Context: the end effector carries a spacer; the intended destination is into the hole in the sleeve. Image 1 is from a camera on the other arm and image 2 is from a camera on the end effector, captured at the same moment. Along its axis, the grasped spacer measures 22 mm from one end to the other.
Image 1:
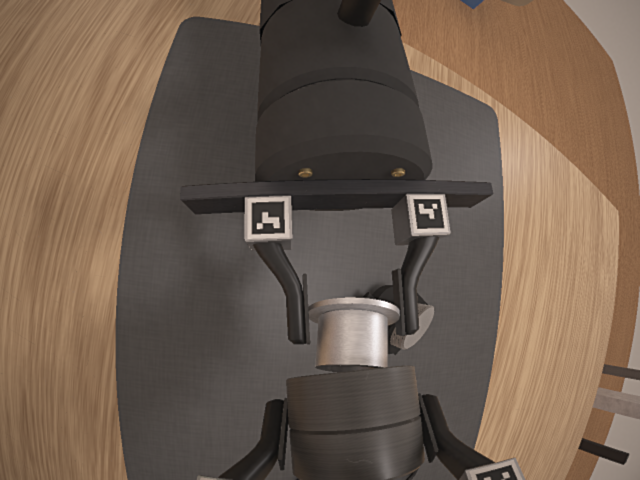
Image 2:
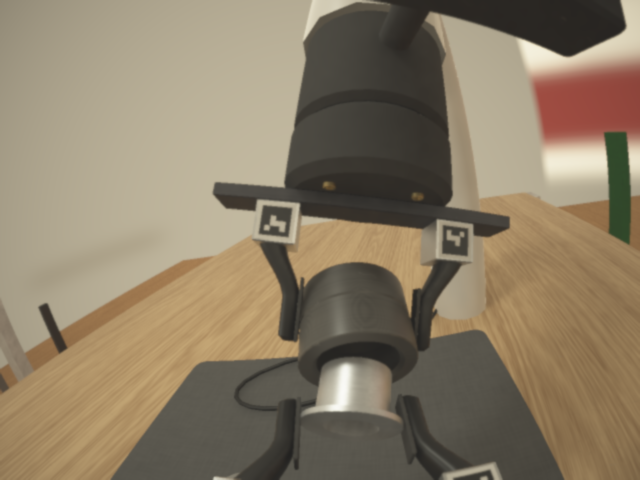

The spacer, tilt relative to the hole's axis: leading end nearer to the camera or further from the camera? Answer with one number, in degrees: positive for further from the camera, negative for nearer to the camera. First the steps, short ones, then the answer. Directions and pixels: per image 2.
Leading end at x=356, y=374
20 mm back along its center line: x=351, y=423
If it were straight, that would be at x=360, y=422
The difference has a component of 0.2 px further from the camera
At about 0.9 px/mm, that's 0.2 / 0.9 = 0.2 mm
Its tail end leans asin(0.2 / 20) = 1° that way, so its leading end points nearer to the camera
So: -1

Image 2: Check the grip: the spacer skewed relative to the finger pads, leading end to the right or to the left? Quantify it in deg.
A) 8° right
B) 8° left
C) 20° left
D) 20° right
A

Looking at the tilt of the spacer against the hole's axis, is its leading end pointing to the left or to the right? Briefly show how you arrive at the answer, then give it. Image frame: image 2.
Leading end at x=356, y=374
20 mm back along its center line: x=351, y=423
If it were straight, that would be at x=360, y=422
The difference has a component of 8.6 px to the left
At about 2.89 px/mm, that's 8.6 / 2.89 = 3.0 mm
Its tail end leans asin(3.0 / 20) = 9° that way, so its leading end points to the right
So: Right

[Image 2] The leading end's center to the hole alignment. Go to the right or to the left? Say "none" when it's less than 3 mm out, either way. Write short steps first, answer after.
Leading end at x=356, y=374, hole at x=358, y=367
Gap along the axis ≈ 2.1 mm
Pushed straight in, it lands at x=355, y=369
Its miss has a component of 3.1 px to the left
Scale that way ≈ 2.63 px/mm
Offset = 3.1 / 2.63 = 1.2 mm
So: none

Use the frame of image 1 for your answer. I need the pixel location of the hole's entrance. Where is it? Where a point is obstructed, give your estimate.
x=350, y=374

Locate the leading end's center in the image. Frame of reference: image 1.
x=351, y=369

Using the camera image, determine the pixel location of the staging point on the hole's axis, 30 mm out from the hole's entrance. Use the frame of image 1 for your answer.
x=342, y=296

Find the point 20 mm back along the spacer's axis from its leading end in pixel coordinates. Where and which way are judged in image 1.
x=353, y=318

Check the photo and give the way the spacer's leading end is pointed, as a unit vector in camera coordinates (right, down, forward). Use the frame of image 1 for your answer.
[-0.07, 0.86, -0.50]

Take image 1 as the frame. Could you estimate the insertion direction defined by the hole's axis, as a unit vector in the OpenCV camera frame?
[0.08, 0.88, -0.46]

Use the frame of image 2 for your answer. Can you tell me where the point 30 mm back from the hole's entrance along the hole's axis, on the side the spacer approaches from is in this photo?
x=364, y=441

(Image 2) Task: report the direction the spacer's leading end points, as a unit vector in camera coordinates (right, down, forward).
[0.14, -0.63, 0.77]

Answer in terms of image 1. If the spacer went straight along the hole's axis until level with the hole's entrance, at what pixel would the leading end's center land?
x=351, y=374

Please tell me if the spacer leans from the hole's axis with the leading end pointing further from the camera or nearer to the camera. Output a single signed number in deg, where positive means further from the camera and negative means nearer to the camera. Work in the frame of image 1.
-3
